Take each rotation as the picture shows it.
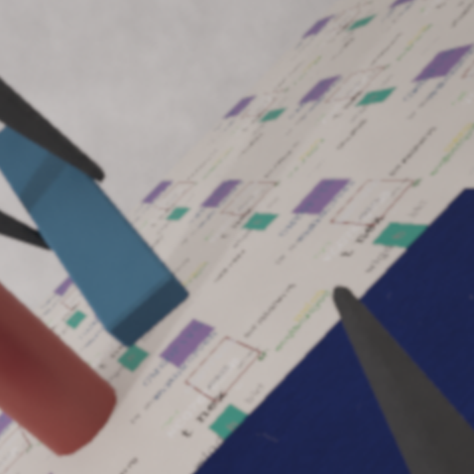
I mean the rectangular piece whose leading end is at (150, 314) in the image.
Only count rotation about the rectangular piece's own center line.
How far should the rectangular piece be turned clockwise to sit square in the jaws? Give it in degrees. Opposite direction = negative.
-20
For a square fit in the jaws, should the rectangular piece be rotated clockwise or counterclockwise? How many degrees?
Counterclockwise, 20°
